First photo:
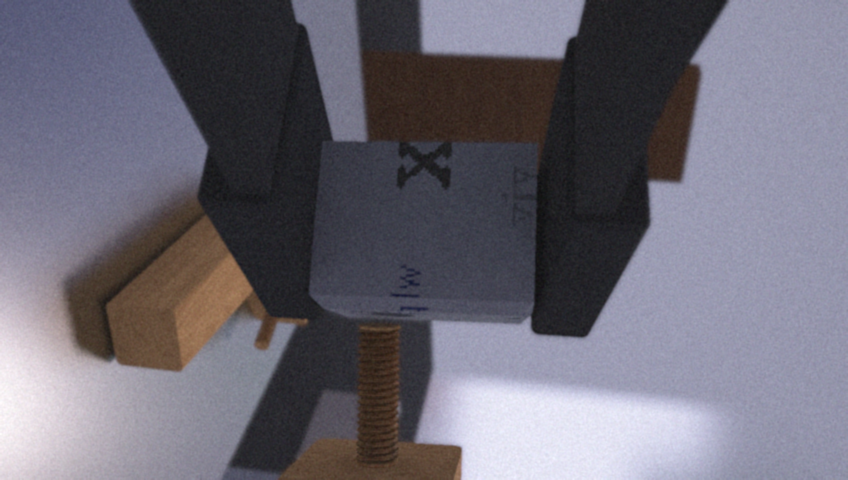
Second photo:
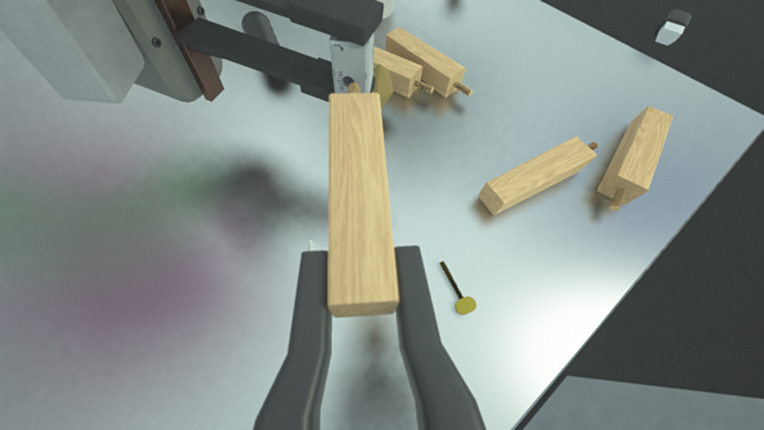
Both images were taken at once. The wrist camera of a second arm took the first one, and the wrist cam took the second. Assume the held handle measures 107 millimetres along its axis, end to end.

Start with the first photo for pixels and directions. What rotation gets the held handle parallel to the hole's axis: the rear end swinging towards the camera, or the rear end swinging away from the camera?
towards
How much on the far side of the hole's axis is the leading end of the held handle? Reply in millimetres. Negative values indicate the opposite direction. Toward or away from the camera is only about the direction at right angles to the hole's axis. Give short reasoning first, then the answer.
The first photo: tip at (379, 324), hole at (390, 314)
The second photo: tip at (354, 87), hole at (348, 82)
Let g be the gap along the axis, d the offset away from the first photo's camera, and s the offset to the right in the first photo
s ≈ -1.4 mm
In the first photo it looks 1.4 mm out along the axis: 1.0 g + 0.08 d = 1.4
In the second photo it looks 3.5 mm across the axis (right is positive): 0.99 d - 0.1 s = 3.5
Solving: g = 1.1 mm, d = 3.4 mm
Answer: +3.4
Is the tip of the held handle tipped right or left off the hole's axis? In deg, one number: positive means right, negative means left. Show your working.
Tip at (379, 324)
10 mm back along its center line: (378, 397)
If it were straight, that would be at (375, 399)
The difference has a component of 2.8 px right
At about 7.37 px/mm, that's 2.8 / 7.37 = 0.4 mm
Its rear end leans asin(0.4 / 10) = 2° that way, so its tip points left
Answer: -2
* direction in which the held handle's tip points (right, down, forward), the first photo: [0.02, -1.00, 0.00]
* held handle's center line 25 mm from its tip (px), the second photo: (355, 123)
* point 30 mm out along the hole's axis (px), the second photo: (337, 124)
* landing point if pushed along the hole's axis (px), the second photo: (354, 86)
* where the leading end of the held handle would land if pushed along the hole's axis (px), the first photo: (380, 316)
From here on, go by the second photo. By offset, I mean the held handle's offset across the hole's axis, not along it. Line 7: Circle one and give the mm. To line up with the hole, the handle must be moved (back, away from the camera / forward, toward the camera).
Forward, toward the camera, 1.1 mm
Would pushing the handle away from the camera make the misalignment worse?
Yes
